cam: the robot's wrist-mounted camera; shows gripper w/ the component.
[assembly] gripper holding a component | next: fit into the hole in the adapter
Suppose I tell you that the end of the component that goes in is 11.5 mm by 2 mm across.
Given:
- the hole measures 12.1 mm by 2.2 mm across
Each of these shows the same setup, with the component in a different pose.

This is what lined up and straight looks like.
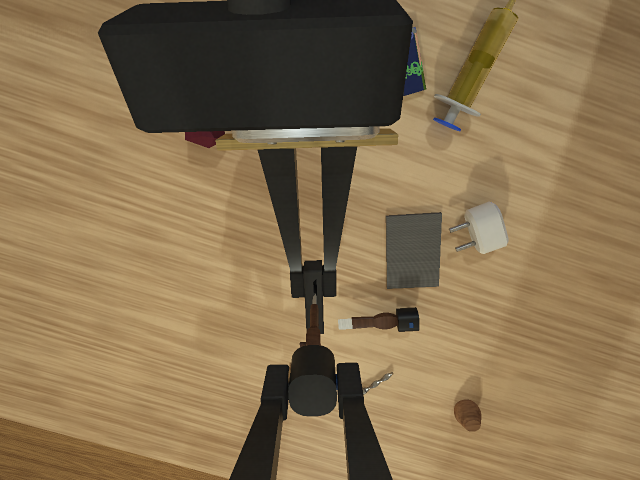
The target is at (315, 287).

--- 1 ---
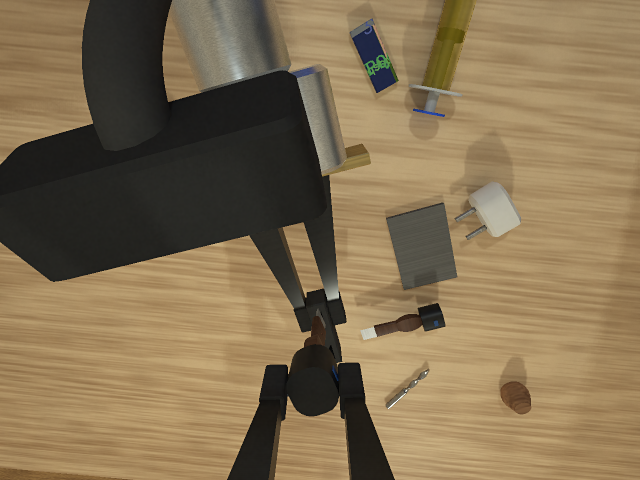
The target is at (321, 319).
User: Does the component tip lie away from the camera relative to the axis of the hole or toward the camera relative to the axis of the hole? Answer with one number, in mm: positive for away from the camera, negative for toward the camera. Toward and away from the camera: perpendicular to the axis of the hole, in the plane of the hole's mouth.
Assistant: -6
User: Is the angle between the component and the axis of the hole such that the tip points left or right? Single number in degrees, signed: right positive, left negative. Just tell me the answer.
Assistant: 2.8
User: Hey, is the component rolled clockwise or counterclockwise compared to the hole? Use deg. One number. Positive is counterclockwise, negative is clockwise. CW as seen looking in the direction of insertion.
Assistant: 8.7
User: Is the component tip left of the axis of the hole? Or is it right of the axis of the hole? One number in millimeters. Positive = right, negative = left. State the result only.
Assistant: -1
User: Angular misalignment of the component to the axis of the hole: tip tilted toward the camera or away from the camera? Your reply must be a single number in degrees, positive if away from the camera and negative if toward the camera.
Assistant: 11.2
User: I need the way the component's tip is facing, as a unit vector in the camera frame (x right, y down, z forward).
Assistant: [0.04, -0.19, 0.98]

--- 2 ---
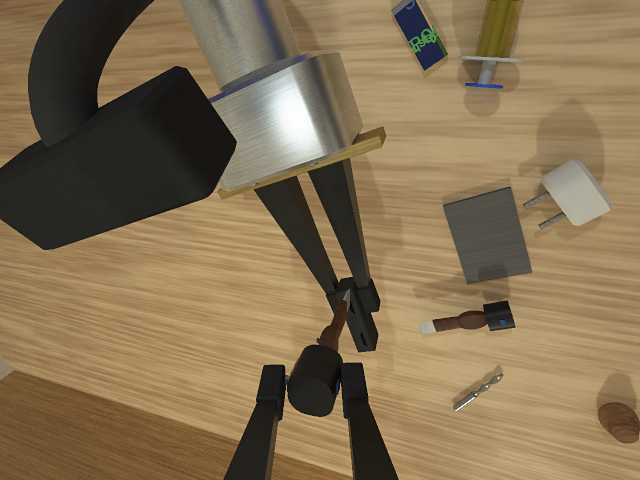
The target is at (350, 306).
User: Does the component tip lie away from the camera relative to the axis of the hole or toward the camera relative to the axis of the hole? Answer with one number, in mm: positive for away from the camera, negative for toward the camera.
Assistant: -13
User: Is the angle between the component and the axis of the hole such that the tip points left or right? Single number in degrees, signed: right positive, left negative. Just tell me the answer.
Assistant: 0.0
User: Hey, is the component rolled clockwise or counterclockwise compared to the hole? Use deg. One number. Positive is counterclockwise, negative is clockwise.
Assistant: -18.4
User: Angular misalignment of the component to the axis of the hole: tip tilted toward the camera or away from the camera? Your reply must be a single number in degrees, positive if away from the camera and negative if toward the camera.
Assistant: 0.0
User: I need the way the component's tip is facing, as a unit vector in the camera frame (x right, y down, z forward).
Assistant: [0.27, -0.39, 0.88]

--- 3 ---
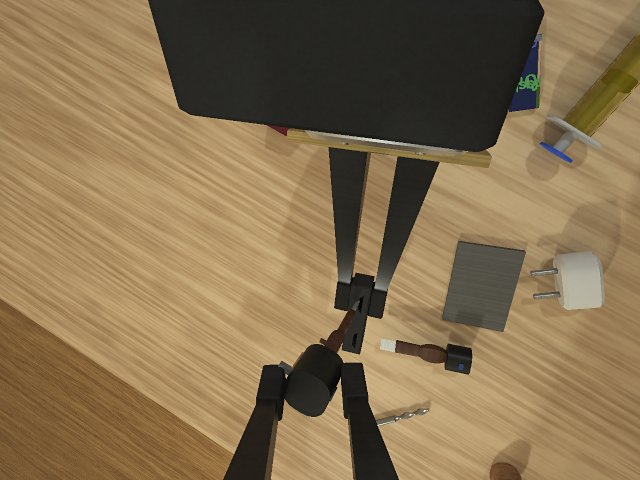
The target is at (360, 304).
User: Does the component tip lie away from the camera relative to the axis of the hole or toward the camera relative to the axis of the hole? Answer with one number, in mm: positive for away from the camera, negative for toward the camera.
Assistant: 1
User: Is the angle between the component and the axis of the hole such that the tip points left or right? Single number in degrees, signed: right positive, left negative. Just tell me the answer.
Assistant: 6.6
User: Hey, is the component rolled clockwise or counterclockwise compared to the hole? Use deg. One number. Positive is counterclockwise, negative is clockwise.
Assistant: -14.3
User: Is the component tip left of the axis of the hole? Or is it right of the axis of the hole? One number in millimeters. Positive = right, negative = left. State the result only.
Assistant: -2
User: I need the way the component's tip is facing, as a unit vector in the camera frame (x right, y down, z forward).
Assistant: [0.35, -0.29, 0.89]

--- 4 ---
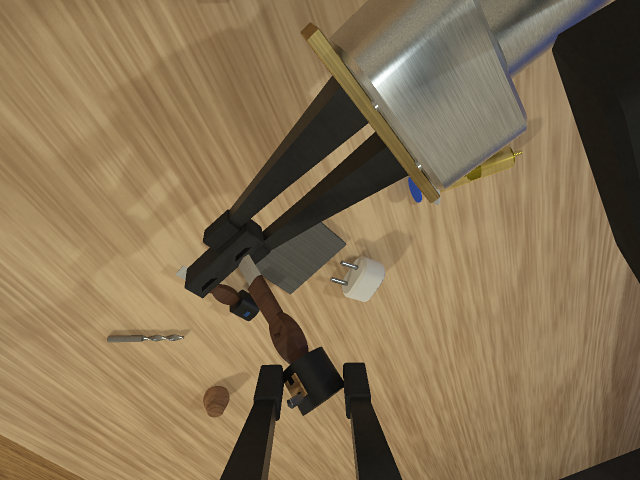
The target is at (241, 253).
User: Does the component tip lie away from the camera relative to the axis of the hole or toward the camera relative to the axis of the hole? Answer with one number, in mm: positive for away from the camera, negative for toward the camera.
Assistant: 0
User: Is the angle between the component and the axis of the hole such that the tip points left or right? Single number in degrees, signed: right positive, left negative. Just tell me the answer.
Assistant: -22.7
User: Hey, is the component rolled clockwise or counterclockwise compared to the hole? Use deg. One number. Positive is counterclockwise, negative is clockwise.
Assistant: 25.2
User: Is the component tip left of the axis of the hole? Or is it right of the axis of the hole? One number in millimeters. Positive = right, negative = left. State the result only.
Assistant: 0
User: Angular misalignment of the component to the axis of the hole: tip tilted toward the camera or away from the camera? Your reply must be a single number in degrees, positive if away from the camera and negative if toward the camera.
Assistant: -25.1
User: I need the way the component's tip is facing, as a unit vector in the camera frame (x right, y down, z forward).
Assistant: [-0.54, -0.75, 0.38]

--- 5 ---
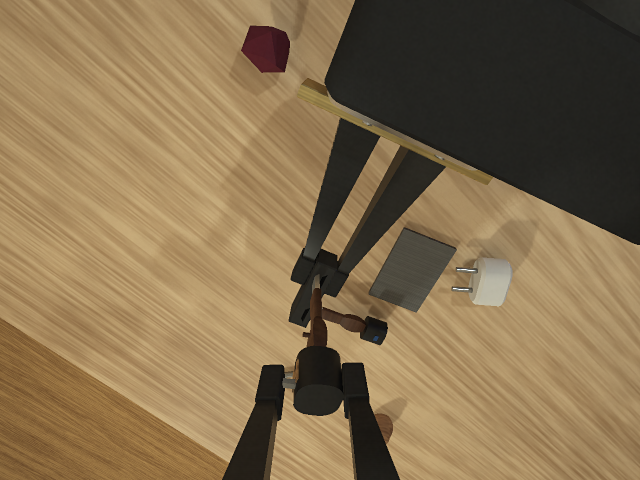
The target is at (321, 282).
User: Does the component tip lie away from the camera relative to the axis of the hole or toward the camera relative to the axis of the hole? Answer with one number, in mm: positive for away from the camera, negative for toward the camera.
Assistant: -1
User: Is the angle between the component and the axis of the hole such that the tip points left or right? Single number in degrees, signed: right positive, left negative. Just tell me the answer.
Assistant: -4.9
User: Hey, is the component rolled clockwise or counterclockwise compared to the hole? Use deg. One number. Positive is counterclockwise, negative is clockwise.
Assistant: 9.6
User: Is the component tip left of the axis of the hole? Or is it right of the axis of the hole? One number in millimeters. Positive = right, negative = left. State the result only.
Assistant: -4
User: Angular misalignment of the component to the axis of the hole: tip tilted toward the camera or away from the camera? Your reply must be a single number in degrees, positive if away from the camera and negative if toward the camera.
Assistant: -6.2
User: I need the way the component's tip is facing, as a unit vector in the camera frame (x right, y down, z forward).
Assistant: [-0.03, -0.54, 0.84]

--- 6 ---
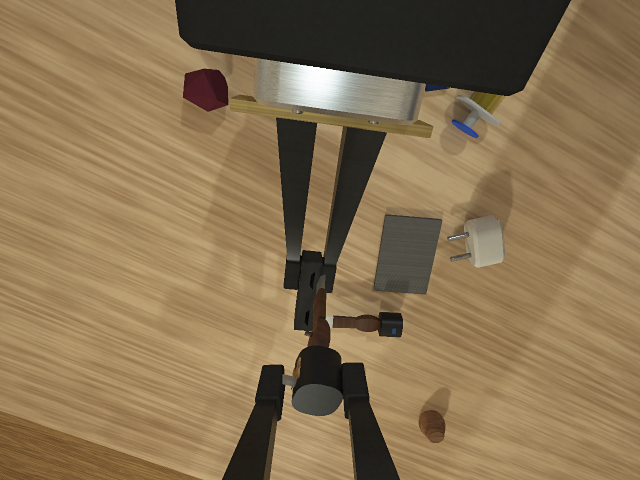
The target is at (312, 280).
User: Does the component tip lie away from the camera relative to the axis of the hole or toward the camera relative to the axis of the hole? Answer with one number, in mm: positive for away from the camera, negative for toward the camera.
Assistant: -1
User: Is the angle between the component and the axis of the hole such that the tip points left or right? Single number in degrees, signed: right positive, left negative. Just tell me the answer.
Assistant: 4.2
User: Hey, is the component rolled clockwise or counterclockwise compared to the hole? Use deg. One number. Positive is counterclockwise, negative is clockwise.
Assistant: -11.8
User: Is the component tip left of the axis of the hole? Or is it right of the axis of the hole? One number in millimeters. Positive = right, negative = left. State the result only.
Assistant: 5
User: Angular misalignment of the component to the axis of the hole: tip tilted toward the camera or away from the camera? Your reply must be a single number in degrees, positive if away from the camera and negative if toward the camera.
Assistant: -11.7
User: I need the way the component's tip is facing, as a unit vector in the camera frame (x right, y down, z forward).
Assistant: [0.02, -0.54, 0.84]

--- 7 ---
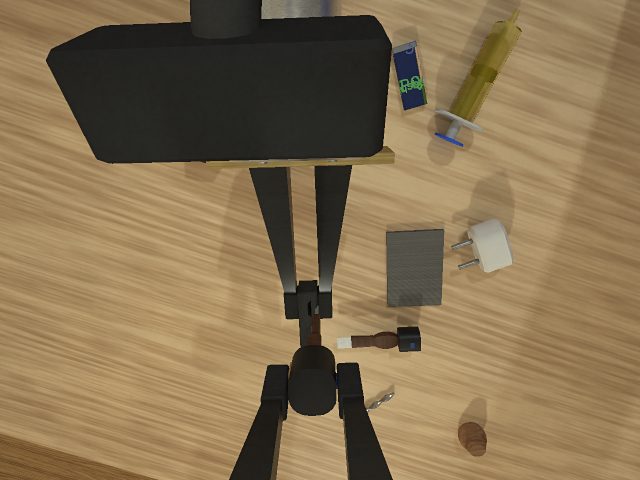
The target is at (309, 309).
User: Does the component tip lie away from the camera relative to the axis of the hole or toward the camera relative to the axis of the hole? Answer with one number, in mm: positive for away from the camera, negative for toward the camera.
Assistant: -1
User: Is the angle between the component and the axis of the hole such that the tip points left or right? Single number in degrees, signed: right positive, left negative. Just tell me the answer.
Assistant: 0.4
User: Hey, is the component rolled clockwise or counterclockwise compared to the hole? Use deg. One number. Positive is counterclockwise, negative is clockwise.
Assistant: 0.0
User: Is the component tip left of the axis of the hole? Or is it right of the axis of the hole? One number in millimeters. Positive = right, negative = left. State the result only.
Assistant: 5
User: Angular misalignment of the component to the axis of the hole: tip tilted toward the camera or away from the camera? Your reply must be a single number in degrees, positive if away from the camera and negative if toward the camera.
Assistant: 6.2
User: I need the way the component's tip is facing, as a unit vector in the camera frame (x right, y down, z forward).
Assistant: [0.02, -0.21, 0.98]
